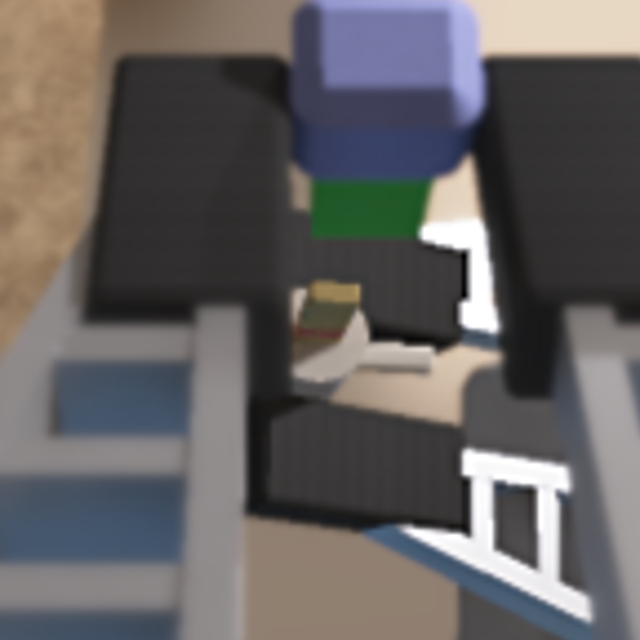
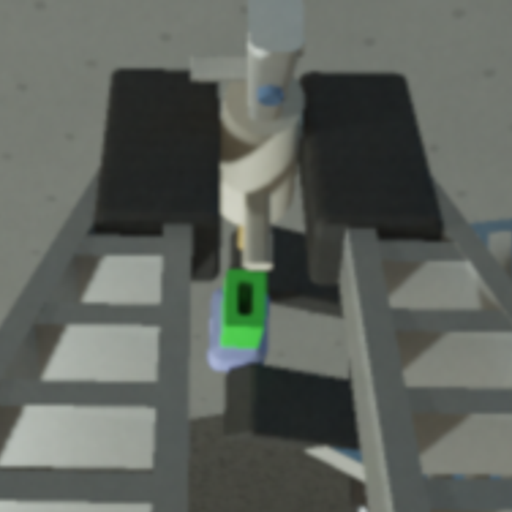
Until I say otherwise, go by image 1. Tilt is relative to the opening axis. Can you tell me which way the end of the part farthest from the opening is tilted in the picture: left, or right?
Left
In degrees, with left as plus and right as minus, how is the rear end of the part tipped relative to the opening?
+6°
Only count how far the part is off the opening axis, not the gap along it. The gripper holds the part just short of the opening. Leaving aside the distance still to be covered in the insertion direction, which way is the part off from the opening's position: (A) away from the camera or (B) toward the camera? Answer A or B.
A
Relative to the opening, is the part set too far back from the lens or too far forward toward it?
Too far back from the lens, 0.9 mm.
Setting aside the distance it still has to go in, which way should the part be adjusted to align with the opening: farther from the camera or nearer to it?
Nearer
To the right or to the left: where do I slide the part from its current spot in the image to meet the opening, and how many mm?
To the right, 1.4 mm
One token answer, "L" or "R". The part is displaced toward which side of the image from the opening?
L
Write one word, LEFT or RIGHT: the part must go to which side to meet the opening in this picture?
RIGHT
